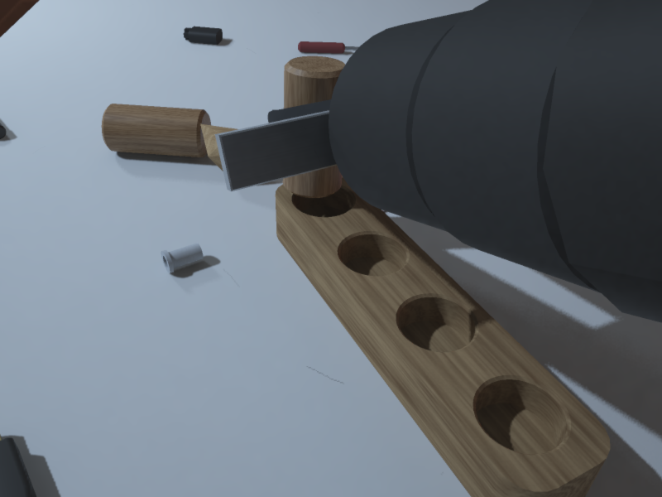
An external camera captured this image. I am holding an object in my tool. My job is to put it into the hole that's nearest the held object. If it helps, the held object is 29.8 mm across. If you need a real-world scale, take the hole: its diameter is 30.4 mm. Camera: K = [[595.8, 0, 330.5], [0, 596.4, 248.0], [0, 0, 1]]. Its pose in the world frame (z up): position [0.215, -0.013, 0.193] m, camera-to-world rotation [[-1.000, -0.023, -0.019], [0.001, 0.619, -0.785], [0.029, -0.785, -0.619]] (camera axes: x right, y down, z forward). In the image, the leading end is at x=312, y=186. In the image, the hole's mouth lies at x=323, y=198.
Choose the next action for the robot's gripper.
Swing the object's upper end 5.5 degrees to the near side, pivoting on its leading end. Move the object 6 mm right and 5 mm to the near side. Then guide it straight in.

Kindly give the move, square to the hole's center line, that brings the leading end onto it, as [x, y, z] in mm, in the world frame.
[-6.1, 5.0, 0.0]

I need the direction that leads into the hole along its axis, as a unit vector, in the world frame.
[0.00, 0.00, -1.00]

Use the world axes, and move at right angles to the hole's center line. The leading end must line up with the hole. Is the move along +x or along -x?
-x

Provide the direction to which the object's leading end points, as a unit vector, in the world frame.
[0.02, 0.10, -1.00]

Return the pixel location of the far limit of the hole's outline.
x=323, y=182

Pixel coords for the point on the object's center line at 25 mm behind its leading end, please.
x=313, y=140

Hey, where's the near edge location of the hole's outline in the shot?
x=323, y=215

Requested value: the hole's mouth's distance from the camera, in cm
30.3 cm

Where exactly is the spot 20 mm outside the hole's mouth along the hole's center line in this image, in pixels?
x=324, y=164

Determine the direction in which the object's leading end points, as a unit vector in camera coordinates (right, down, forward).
[-0.05, 0.84, 0.54]

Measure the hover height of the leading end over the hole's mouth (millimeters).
4

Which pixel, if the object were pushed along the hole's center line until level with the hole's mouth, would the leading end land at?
x=311, y=193

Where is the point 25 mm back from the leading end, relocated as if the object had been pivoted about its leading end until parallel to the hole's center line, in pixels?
x=312, y=142

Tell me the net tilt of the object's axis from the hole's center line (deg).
5.7
